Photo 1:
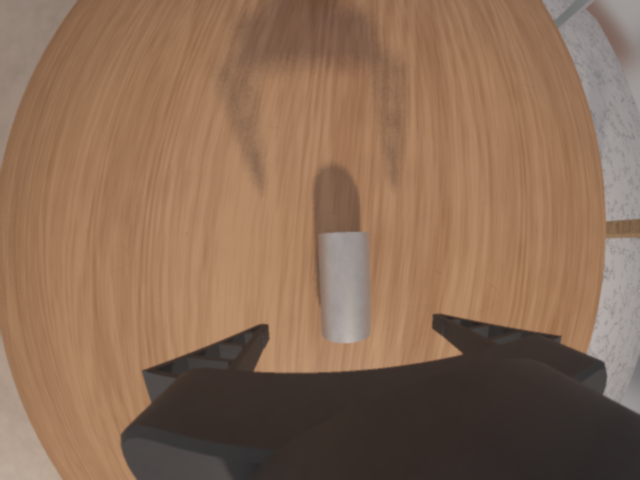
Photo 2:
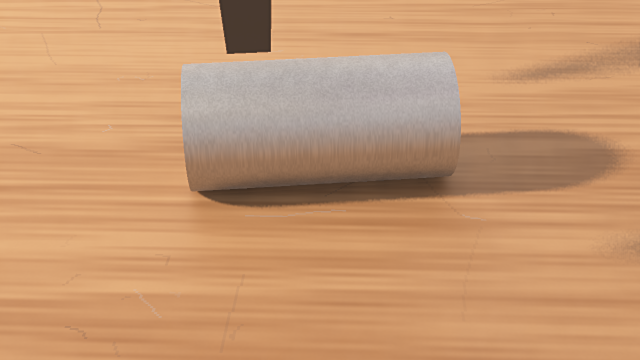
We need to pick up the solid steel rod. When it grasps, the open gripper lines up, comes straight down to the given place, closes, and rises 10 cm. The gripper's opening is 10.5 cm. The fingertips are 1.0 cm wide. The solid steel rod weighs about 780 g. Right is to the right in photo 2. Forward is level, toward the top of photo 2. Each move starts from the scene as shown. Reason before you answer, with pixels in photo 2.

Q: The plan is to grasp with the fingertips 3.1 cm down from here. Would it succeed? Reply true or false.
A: Open fingertips: (250, 15) and (255, 160)
Their height above the table: 3.7 cm
Way in: clear.
The fingers overlap it by 0.3 cm from their tips.
They meet a corner or a slope.
That's too steep for friction to hold.
Answer: false

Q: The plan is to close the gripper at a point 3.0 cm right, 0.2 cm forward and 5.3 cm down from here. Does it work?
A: Open fingertips: (333, 70) and (373, 229)
Their height above the table: 1.4 cm
Way in: clear.
The fingers overlap it by 2.6 cm from their tips.
Width at the pads: 3.9 cm
Once gripped, the pads press on it head-on.
Weight: about 780 g
Center of mass: (318, 121), 1.0 cm horizontally from the middle of where it's gripped
The pads can hold that.
Answer: Yes.

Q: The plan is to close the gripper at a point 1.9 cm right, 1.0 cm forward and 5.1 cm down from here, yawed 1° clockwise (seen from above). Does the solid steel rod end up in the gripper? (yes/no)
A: Open fingertips: (307, 56) and (331, 205)
Their height above the table: 1.7 cm
Way in: clear.
The fingers overlap it by 2.3 cm from their tips.
Width at the pads: 3.9 cm
Once gripped, the pads press on it head-on.
Weight: about 780 g
Center of mass: (318, 121), 0.0 cm horizontally from the middle of where it's gripped
The pads can hold that.
Answer: yes

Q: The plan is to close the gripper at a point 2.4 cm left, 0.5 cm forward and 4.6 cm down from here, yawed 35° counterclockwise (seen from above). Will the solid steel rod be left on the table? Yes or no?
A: Open fingertips: (102, 65) and (281, 177)
Their height above the table: 2.1 cm
Way in: clear.
The fingers overlap it by 1.9 cm from their tips.
They meet a corner or a slope.
That's too steep for friction to hold.
Answer: Yes

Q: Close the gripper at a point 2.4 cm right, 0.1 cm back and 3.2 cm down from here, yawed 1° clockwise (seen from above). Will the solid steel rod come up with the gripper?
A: Open fingertips: (319, 19) and (349, 165)
Their height above the table: 3.5 cm
Way in: clear.
The fingers overlap it by 0.5 cm from their tips.
They meet a corner or a slope.
That's too steep for friction to hold.
Answer: No
